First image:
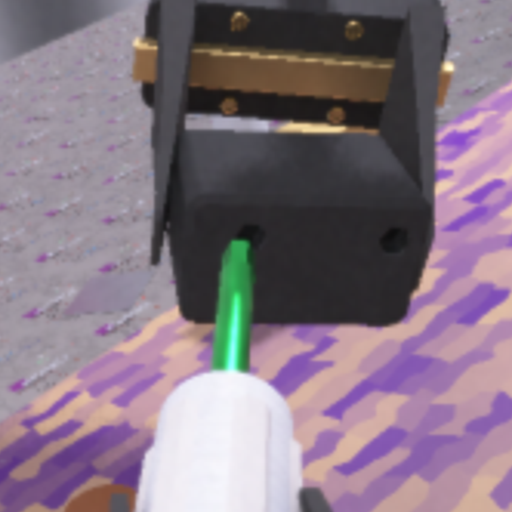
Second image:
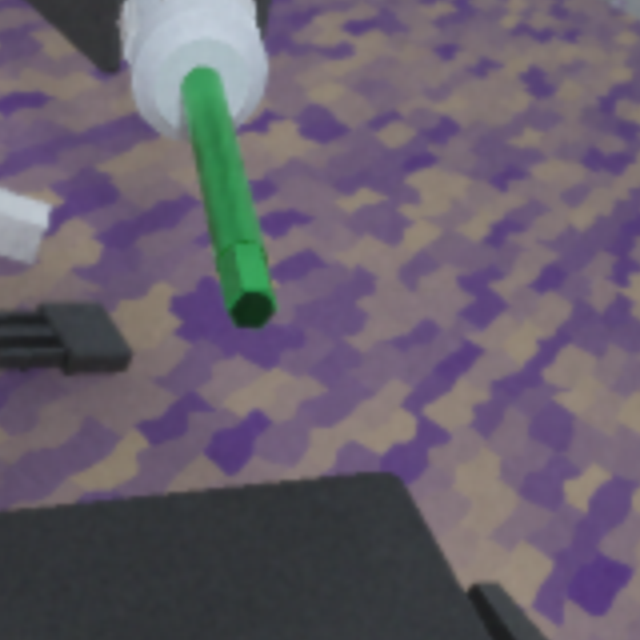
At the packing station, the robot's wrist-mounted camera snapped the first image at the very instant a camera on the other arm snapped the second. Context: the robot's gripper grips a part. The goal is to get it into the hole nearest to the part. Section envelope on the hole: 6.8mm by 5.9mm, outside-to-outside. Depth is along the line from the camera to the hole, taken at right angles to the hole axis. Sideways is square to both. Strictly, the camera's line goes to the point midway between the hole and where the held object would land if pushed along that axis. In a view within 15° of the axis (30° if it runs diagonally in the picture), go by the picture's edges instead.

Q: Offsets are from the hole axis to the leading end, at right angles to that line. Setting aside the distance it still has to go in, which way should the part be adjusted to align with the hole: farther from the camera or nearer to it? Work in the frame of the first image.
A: Farther
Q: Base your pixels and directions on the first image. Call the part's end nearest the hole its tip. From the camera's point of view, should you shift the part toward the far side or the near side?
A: The far side
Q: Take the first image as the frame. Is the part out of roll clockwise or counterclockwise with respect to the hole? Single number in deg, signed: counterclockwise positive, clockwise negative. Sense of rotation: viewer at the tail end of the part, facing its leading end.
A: 3
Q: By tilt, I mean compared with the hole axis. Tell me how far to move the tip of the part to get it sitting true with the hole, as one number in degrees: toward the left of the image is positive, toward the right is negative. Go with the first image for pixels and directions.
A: 8°
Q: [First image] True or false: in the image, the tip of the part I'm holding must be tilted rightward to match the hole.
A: False
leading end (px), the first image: [239, 253]
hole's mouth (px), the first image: [250, 238]
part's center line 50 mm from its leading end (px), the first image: [228, 386]
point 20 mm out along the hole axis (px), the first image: [263, 277]
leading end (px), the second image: [252, 310]
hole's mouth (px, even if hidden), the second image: [250, 541]
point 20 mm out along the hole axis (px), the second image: [202, 422]
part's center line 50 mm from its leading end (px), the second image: [208, 115]
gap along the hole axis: 28 mm
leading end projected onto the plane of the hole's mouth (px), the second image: [331, 469]
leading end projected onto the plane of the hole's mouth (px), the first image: [223, 199]
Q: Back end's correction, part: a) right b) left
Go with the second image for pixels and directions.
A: b
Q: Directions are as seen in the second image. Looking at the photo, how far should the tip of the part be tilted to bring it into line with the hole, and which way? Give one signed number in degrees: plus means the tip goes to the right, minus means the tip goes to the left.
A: 8°
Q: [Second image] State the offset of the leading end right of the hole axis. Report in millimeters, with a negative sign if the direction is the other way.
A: 10
